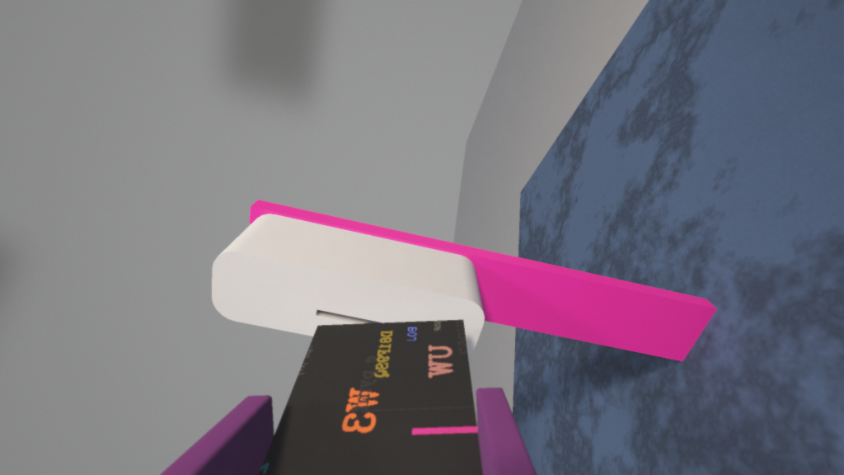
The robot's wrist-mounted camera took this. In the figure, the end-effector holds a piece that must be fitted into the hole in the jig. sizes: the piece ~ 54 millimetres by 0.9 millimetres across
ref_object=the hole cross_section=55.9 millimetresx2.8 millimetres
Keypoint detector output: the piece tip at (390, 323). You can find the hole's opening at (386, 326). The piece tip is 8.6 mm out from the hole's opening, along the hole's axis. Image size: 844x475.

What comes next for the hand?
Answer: Roll the piece 16 deg clockwise, as seen from its rear end. Move the piece 1.4 mm left and 8.4 mm away from the camera. Then slide it straight in.
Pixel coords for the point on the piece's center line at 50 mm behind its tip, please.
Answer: (374, 442)
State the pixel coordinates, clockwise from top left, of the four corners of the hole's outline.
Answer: (316, 309), (455, 337), (453, 342), (315, 315)
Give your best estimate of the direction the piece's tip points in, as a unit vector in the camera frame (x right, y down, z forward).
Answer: [0.00, -0.43, 0.90]
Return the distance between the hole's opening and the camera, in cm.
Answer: 16.6 cm
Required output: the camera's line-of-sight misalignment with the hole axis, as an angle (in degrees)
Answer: 38 deg
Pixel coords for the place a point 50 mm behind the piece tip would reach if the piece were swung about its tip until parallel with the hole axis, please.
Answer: (372, 440)
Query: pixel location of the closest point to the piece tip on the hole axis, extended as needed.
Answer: (384, 340)
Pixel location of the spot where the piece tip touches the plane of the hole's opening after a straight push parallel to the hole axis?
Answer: (392, 309)
